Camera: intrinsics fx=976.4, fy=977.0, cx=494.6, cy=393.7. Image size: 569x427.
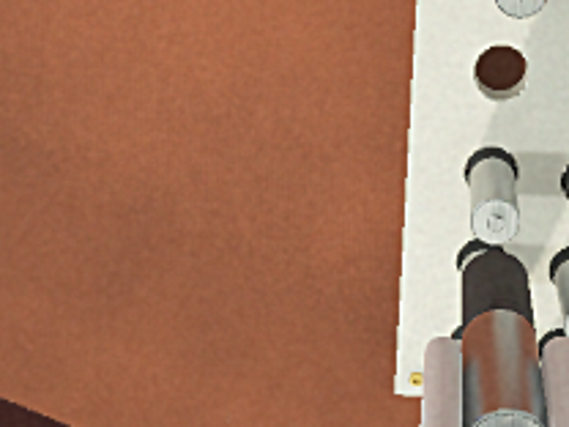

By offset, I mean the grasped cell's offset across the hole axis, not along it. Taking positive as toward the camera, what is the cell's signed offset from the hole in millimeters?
-9 mm
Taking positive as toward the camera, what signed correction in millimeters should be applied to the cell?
+9 mm
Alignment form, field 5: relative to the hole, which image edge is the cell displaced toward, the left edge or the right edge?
Left edge
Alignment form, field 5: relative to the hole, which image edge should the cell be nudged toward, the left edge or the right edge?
Right edge
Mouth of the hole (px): [501, 73]
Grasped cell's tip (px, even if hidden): [494, 280]
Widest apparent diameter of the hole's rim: 55 px
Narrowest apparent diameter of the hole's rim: 54 px
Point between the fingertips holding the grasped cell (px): [500, 382]
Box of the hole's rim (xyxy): [474, 45, 528, 100]
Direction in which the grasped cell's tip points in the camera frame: [-0.03, -0.54, 0.84]
